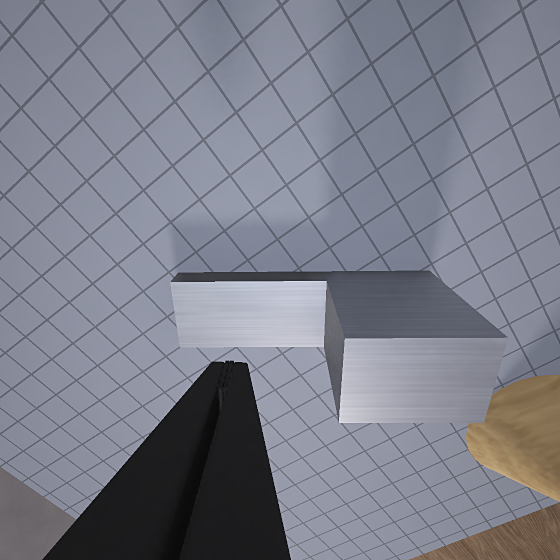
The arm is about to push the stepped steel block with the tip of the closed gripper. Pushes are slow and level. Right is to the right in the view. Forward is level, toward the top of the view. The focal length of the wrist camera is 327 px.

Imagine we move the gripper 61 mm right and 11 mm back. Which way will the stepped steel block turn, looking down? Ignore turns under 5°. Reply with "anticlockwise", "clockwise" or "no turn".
anticlockwise

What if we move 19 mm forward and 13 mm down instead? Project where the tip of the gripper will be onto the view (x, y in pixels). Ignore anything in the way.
[232, 317]

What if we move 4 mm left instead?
[221, 378]
